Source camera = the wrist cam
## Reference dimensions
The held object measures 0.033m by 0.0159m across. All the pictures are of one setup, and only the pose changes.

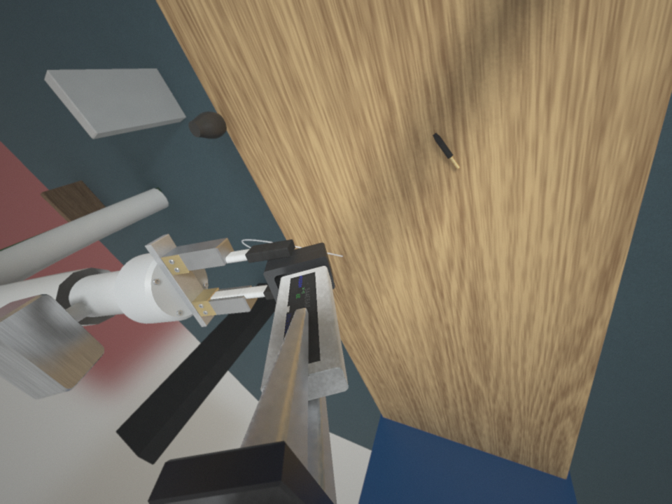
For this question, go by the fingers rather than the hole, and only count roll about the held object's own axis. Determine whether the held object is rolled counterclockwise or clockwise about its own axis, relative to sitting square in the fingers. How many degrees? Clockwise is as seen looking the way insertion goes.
Counterclockwise, 1 deg
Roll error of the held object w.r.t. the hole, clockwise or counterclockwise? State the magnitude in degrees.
0 deg
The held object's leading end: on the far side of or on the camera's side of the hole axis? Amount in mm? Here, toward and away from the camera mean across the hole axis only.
Camera's side, 5 mm
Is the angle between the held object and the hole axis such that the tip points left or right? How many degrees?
0 deg
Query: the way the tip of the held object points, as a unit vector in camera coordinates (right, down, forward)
[-0.11, -0.45, 0.88]
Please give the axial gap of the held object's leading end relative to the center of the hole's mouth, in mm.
6 mm

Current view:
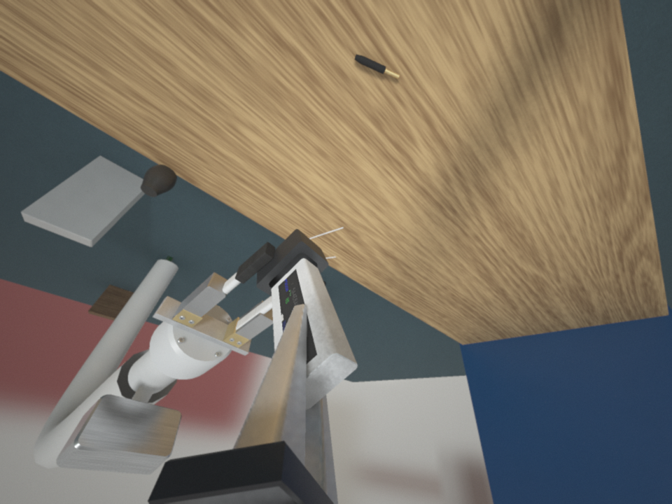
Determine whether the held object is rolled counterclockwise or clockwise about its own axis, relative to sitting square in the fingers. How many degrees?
Counterclockwise, 29 deg
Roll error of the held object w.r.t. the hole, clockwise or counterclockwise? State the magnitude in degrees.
0 deg
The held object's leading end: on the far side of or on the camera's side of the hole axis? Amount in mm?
0 mm
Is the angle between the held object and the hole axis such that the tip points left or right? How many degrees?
0 deg
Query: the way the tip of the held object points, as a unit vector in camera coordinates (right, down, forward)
[-0.27, -0.44, 0.85]
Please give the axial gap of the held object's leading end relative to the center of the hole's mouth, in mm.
7 mm

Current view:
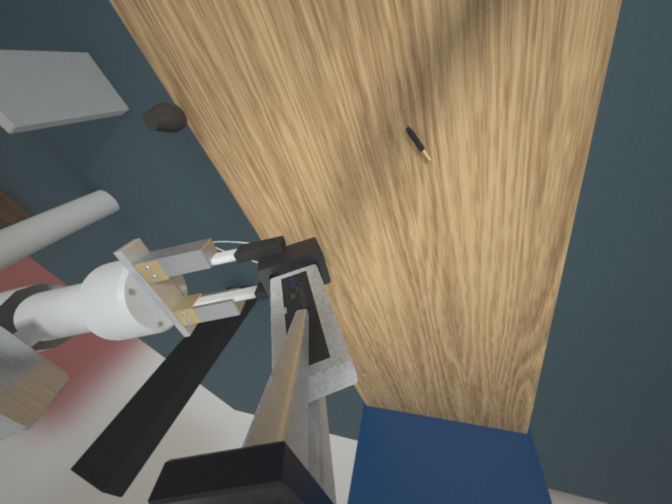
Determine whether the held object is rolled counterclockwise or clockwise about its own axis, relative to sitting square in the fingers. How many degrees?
0 deg
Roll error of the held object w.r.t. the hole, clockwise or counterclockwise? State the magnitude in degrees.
0 deg
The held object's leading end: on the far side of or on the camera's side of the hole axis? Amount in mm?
Camera's side, 1 mm
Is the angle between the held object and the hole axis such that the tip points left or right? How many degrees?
0 deg
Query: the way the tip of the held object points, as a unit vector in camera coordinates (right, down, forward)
[-0.26, -0.45, 0.85]
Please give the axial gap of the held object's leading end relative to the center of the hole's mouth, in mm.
5 mm

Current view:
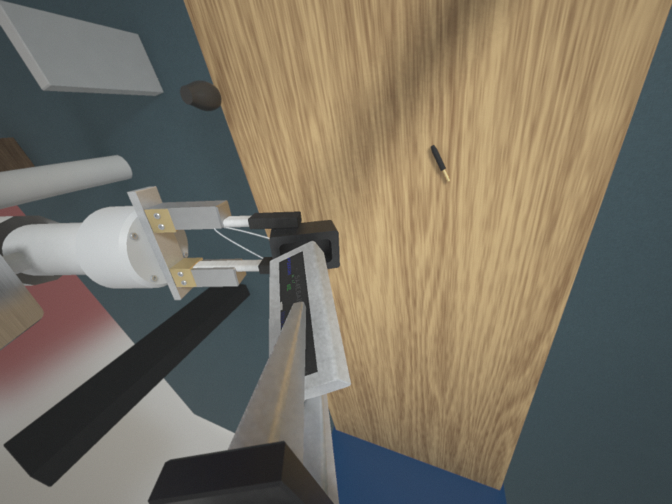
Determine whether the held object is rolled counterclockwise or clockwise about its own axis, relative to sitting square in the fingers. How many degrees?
Counterclockwise, 15 deg
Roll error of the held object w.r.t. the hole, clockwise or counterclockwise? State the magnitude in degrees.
Counterclockwise, 27 deg
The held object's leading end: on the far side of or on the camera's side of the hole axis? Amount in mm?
Camera's side, 2 mm
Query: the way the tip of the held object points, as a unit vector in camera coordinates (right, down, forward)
[-0.19, -0.72, 0.67]
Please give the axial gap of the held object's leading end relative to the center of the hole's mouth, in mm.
9 mm

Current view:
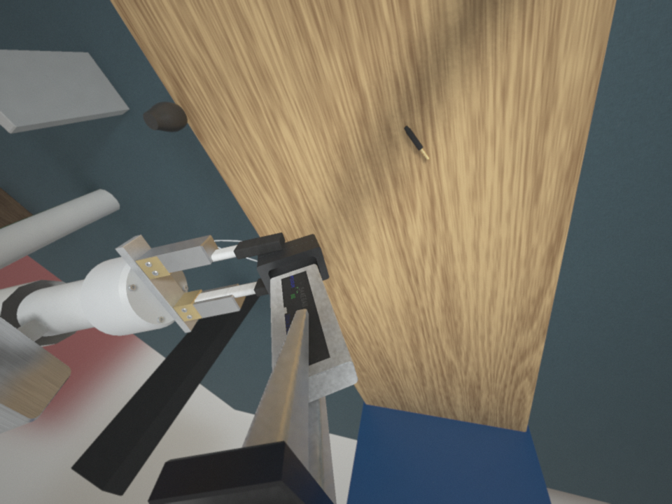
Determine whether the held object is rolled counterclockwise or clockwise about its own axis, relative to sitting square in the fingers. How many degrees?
0 deg
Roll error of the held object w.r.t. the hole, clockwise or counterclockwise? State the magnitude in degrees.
0 deg
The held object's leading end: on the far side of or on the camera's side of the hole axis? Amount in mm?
0 mm
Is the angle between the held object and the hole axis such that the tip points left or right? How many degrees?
0 deg
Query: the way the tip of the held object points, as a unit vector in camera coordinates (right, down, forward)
[-0.26, -0.45, 0.85]
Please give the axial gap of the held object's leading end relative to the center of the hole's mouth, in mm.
9 mm

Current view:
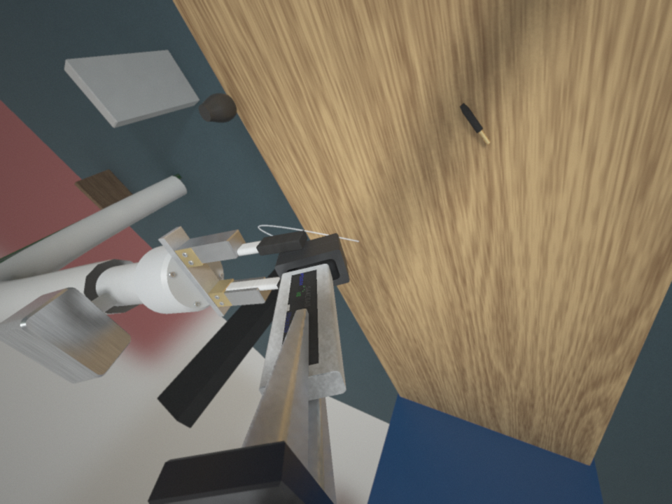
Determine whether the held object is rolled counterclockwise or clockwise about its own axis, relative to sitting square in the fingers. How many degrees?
0 deg
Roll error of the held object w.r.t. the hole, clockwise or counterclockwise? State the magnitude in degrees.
Clockwise, 3 deg
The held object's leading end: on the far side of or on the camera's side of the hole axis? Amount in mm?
Far side, 2 mm
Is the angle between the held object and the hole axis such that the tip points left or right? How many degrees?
Left, 2 deg
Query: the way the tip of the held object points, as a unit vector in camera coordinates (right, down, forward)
[-0.09, -0.49, 0.87]
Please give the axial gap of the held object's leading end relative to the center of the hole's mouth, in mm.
1 mm

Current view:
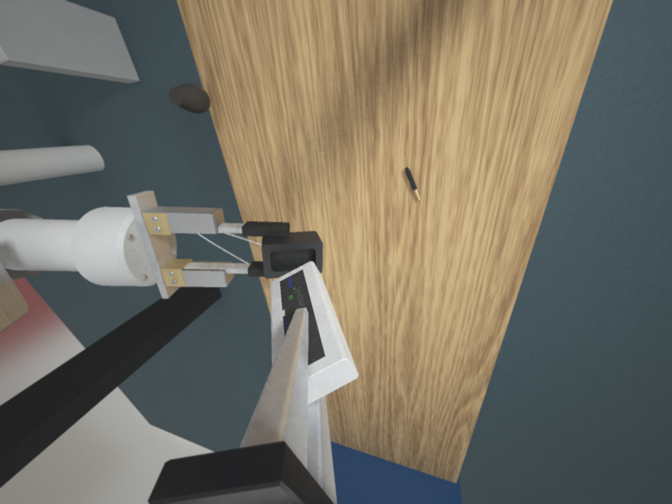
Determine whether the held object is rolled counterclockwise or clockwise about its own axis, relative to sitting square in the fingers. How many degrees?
Counterclockwise, 11 deg
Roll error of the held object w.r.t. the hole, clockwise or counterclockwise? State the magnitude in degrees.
Counterclockwise, 27 deg
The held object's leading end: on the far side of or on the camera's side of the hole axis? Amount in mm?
Far side, 2 mm
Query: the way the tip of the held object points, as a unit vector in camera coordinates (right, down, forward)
[-0.26, -0.45, 0.85]
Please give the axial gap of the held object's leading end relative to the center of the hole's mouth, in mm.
25 mm

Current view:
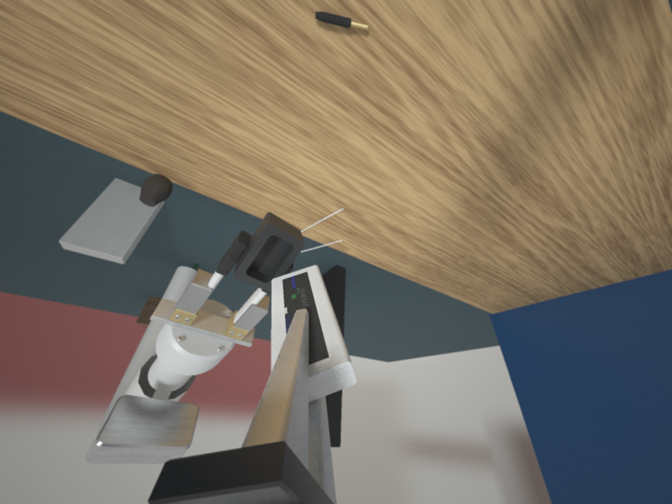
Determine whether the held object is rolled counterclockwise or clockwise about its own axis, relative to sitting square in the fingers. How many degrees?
0 deg
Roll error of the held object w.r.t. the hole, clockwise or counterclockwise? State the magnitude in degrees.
Clockwise, 39 deg
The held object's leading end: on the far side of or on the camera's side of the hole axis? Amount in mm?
Far side, 14 mm
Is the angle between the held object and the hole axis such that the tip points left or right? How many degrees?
Right, 1 deg
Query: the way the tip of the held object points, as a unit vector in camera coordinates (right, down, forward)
[-0.24, -0.44, 0.86]
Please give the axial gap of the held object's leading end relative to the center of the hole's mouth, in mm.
9 mm
